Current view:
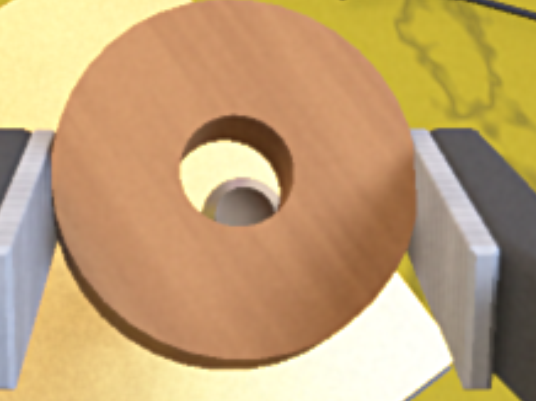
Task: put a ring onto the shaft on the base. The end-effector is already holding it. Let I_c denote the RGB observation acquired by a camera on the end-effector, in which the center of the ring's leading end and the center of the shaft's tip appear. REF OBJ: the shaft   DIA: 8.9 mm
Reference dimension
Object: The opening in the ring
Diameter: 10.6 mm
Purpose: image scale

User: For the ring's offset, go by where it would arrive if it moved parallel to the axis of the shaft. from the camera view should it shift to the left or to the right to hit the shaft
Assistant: to the right

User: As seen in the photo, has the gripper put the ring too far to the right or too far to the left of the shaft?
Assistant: It has put it too far to the left.

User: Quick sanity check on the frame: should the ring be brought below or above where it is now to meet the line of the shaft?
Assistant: Below

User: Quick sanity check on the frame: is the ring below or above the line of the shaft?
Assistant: Above

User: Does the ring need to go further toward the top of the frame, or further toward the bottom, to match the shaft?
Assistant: Further toward the bottom
